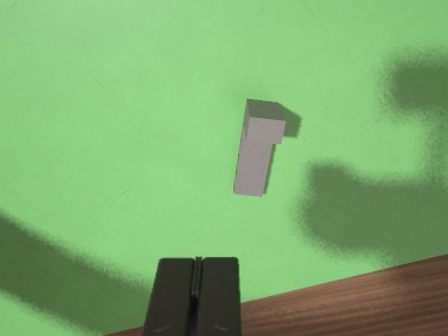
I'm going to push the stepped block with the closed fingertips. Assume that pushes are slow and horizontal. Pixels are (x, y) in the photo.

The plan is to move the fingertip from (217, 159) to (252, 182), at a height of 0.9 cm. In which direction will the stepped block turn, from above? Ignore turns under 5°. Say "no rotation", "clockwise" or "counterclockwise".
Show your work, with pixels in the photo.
In the photo, it goes mostly right.
The center of mass is at (258, 140).
The push's line passes below the center of mass.
Pushing right, below the center of mass, turns it counterclockwise.
Answer: counterclockwise
